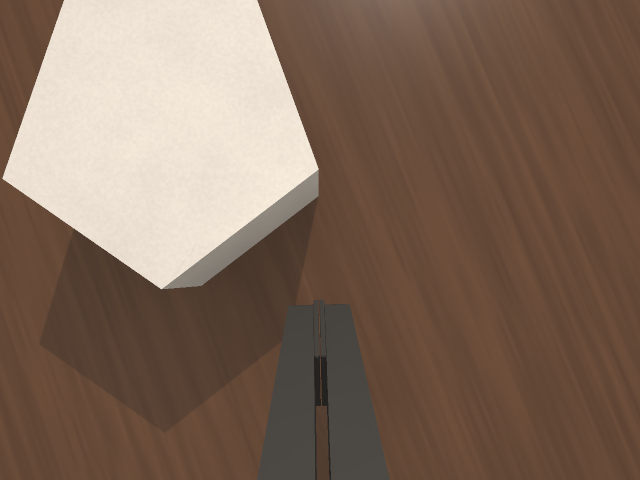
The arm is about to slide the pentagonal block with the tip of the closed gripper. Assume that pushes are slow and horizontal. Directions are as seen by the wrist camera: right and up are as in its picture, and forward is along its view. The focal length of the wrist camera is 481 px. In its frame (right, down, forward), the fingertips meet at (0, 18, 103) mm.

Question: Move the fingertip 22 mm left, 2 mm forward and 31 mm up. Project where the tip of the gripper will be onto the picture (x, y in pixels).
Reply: (217, 182)

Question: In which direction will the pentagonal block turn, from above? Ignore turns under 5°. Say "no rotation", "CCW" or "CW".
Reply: no rotation

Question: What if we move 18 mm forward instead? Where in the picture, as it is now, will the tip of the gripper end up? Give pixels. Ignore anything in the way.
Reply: (319, 312)

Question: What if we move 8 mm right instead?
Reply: (357, 325)
